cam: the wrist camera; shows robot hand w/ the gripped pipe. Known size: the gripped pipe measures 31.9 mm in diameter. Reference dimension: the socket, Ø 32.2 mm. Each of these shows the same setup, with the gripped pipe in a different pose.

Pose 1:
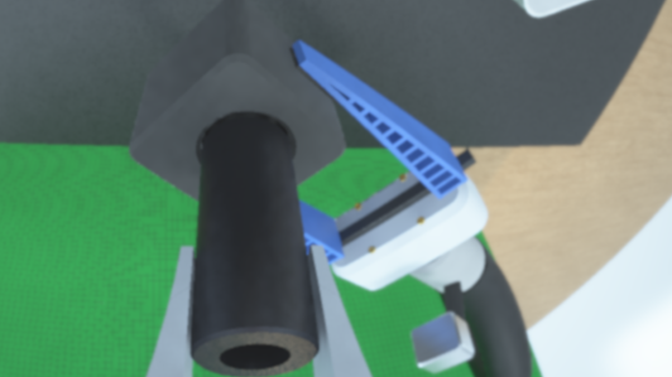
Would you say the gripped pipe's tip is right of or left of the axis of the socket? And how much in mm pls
0.0 mm
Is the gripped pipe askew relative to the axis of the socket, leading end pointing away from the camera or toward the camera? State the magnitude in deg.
0°
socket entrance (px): (246, 150)
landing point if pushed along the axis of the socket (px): (246, 150)

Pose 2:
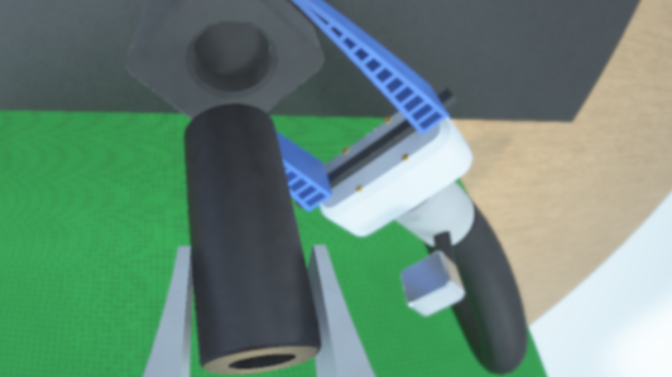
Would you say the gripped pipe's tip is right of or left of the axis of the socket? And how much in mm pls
left, 1.1 mm
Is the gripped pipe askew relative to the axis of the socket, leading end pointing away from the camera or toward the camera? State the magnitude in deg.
toward, 10°
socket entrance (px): (231, 60)
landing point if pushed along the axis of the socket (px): (229, 82)

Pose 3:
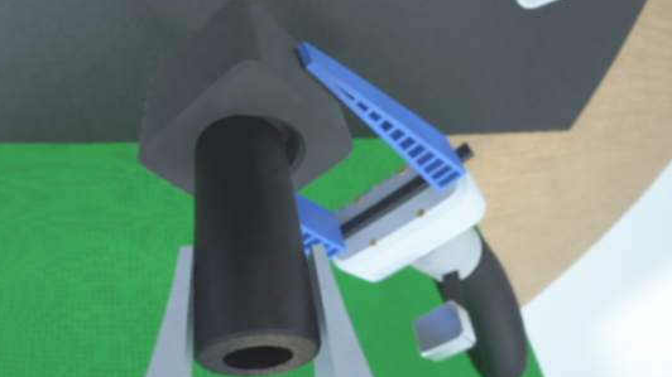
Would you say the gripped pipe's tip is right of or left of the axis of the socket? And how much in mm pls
left, 5.5 mm
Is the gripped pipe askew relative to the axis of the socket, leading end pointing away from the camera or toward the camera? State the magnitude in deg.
0°
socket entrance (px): (256, 154)
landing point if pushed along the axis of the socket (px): (239, 149)

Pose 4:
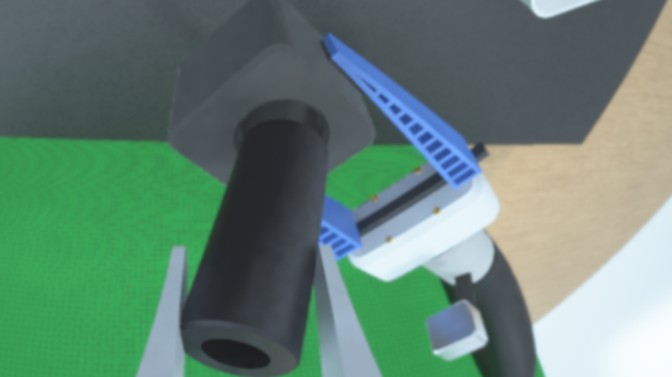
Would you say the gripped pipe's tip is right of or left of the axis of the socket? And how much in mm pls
0.0 mm
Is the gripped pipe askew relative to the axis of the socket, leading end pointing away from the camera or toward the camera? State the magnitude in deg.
away, 3°
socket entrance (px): (282, 138)
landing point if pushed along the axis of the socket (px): (282, 138)
